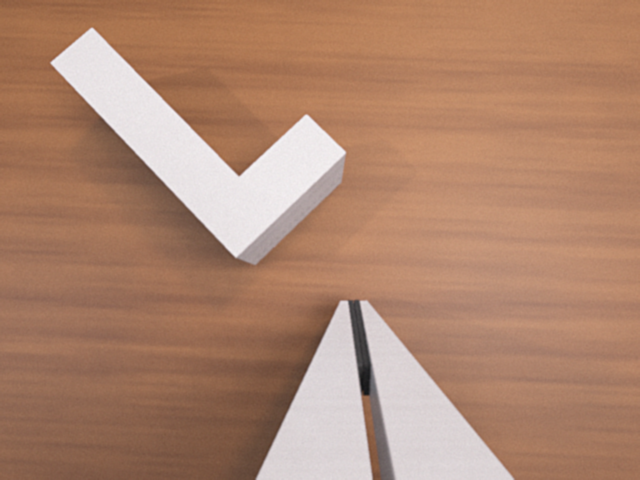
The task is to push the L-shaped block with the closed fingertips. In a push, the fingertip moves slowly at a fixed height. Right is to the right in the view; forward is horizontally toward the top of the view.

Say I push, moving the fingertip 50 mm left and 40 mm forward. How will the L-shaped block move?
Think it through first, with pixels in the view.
The push goes from (353, 312) to (213, 199).
In the view, it goes mostly left.
The center of mass is at (208, 161). Projected to the push's height, it's at (213, 167).
The push's line passes below the center of mass.
Pushing left, below the center of mass, turns it clockwise.
Answer: It slides, and turns clockwise by about 10° (seen from above).
